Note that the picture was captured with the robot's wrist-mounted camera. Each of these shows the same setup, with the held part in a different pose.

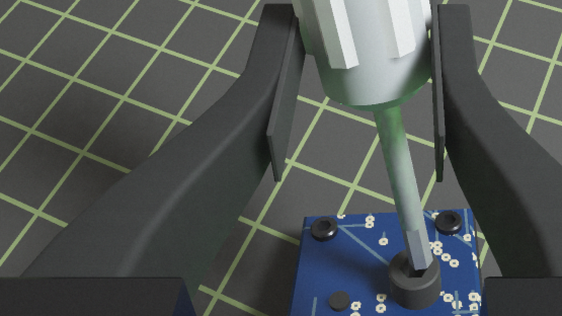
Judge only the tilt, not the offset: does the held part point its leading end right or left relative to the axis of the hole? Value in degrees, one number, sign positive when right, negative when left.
6

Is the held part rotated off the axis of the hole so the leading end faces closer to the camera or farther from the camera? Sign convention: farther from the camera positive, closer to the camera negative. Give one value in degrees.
-7
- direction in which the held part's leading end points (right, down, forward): [0.18, 0.88, 0.44]

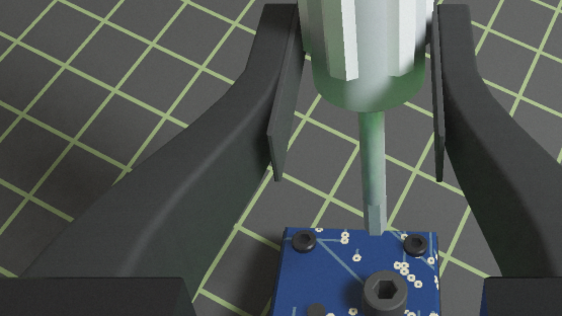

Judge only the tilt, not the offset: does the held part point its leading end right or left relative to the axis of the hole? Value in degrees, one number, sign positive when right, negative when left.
3

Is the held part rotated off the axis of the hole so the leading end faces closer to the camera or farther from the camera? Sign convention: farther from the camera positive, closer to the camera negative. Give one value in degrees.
0
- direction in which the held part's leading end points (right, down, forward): [-0.01, 0.78, 0.62]

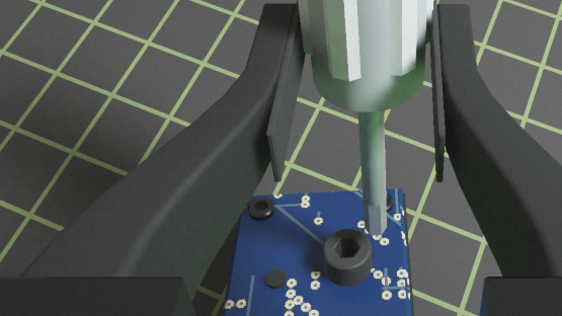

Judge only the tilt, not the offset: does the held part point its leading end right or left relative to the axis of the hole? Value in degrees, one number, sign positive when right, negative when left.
0

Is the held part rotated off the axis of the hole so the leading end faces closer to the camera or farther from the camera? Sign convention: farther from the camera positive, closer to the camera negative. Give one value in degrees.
0
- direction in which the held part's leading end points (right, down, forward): [-0.01, 0.78, 0.62]

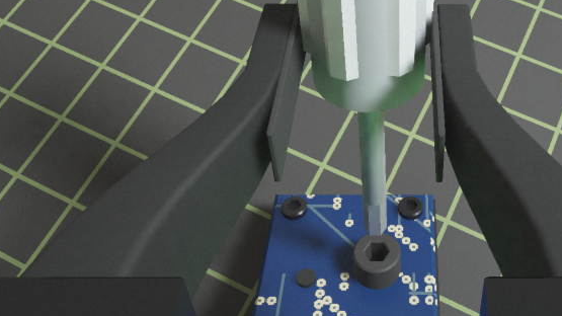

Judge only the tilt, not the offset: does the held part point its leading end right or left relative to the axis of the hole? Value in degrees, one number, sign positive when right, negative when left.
0

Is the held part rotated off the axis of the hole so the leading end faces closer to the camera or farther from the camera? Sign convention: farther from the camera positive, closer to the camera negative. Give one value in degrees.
0
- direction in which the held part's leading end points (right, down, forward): [-0.01, 0.78, 0.62]

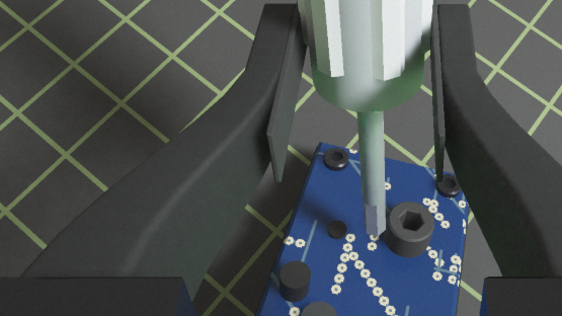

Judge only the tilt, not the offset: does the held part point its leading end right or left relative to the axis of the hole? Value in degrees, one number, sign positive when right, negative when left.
9

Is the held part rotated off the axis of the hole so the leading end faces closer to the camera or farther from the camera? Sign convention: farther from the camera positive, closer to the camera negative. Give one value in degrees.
-1
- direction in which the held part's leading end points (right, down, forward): [-0.01, 0.78, 0.62]
